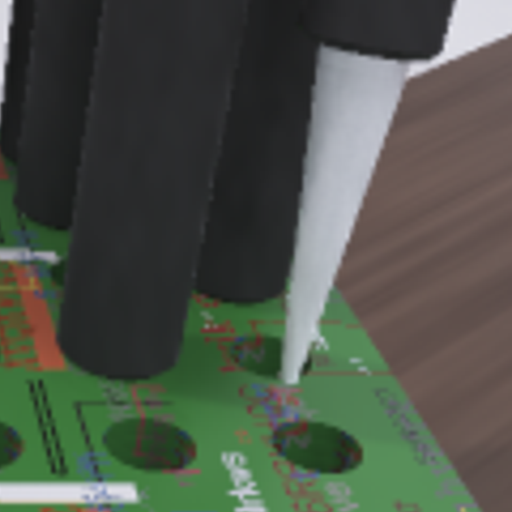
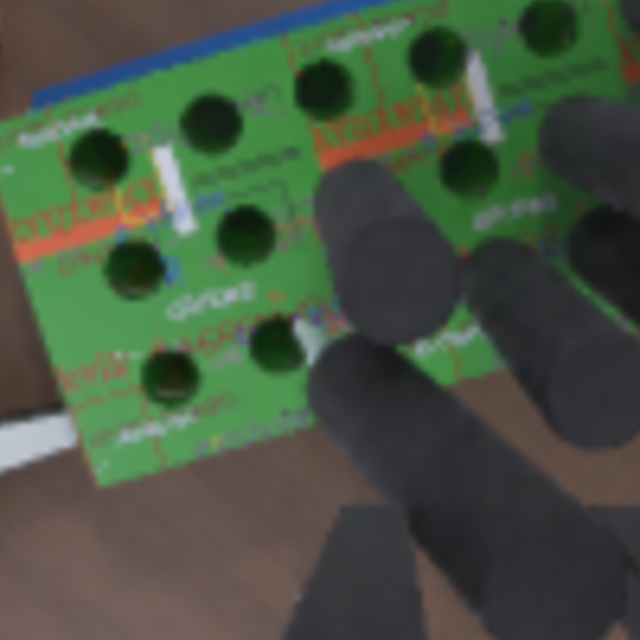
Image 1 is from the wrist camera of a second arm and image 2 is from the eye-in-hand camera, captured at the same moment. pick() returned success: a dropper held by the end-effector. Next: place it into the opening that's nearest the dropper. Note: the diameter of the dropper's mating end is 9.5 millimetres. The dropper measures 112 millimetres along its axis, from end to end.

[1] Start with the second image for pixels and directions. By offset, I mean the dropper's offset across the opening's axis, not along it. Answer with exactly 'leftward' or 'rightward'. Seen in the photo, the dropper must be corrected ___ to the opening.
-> leftward
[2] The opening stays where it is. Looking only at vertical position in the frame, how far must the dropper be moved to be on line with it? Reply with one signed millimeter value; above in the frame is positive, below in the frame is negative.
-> -4.3 mm
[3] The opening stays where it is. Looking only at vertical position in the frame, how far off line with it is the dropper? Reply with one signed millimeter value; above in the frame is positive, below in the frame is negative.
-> +4.3 mm
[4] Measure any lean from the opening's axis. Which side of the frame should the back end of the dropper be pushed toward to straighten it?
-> Left
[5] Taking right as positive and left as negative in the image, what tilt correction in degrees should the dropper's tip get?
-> 11°
